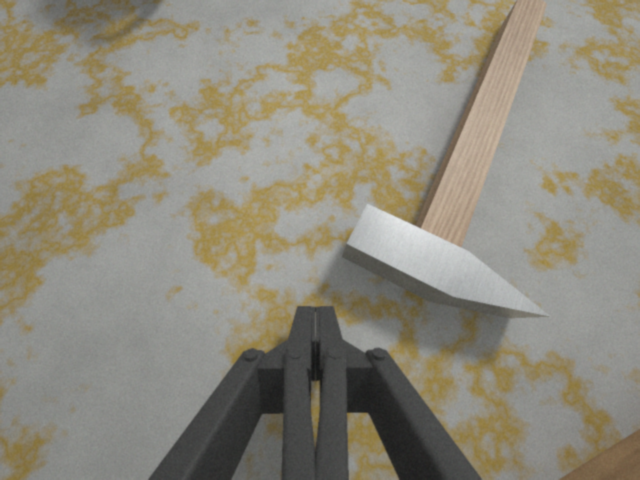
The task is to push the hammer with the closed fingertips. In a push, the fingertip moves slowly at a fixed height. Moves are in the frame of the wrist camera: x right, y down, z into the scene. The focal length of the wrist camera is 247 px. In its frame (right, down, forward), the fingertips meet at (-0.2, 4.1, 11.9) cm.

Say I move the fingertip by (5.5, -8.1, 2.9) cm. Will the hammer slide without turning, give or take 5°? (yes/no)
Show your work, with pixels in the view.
The push goes from (315, 324) to (407, 173).
In the view, it goes mostly up.
The center of mass is at (431, 236).
The push's line passes left of the center of mass.
Pushing up, left of the center of mass, turns it clockwise.
Answer: no
